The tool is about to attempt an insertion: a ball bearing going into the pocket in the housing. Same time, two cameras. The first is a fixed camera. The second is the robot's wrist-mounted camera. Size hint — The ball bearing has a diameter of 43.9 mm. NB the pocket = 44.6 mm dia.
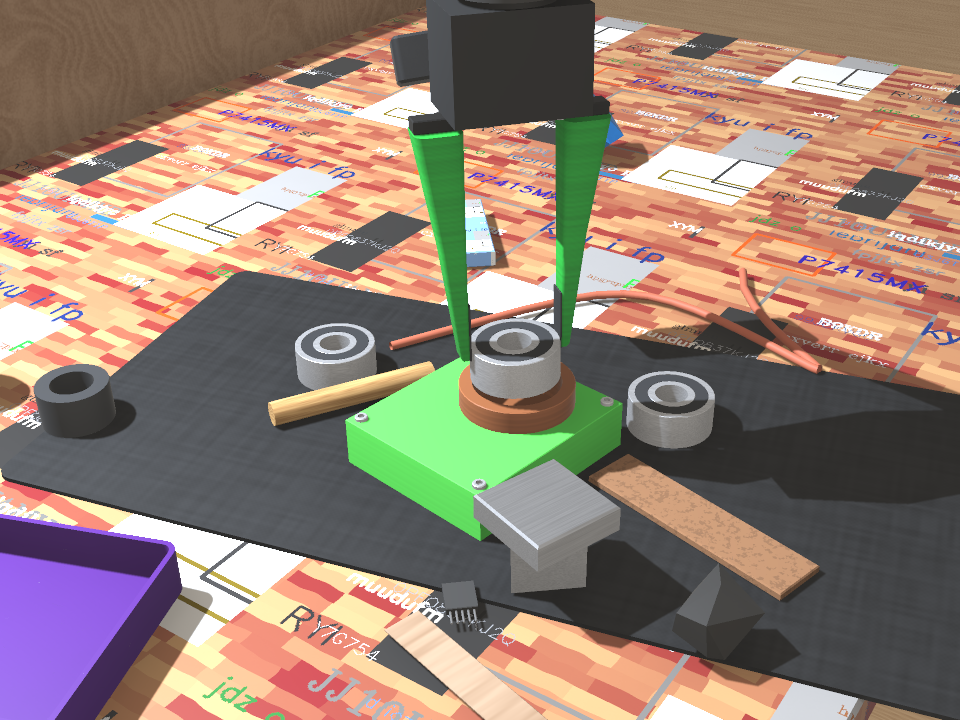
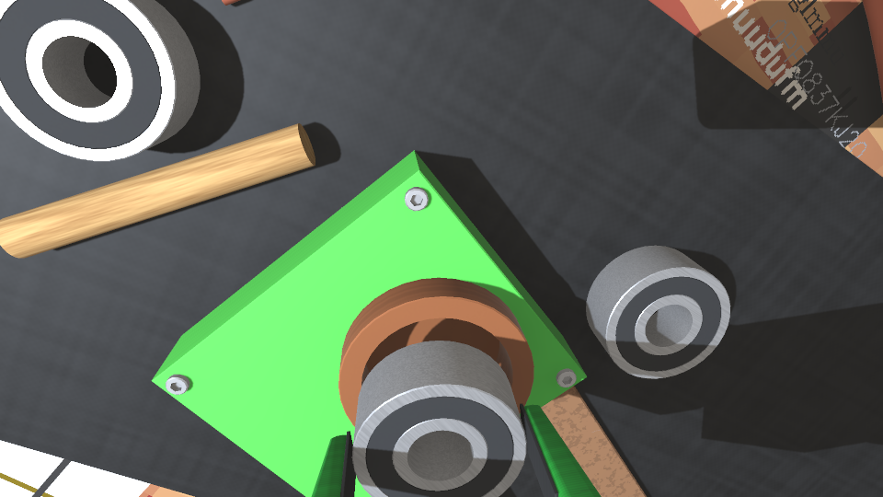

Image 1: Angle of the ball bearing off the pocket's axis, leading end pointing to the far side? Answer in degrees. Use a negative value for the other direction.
1
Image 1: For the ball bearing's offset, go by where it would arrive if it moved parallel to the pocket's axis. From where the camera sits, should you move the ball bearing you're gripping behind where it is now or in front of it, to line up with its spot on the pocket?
Behind
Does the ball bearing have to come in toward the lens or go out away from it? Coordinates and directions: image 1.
out
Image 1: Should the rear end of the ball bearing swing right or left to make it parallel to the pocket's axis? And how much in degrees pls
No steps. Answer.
2° right
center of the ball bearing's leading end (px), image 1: (515, 373)
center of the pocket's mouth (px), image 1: (517, 380)
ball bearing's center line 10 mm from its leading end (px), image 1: (514, 356)
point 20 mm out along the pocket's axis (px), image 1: (517, 345)
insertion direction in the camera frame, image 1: [0.01, 0.85, 0.52]
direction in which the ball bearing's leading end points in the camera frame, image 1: [0.04, 0.85, 0.53]
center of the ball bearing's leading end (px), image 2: (435, 406)
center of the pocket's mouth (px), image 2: (438, 384)
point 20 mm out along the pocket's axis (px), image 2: (446, 433)
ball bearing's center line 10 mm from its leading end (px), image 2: (438, 431)
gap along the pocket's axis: 6.0 mm
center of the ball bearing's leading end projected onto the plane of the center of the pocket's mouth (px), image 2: (433, 392)
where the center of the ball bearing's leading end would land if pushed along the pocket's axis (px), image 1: (515, 384)
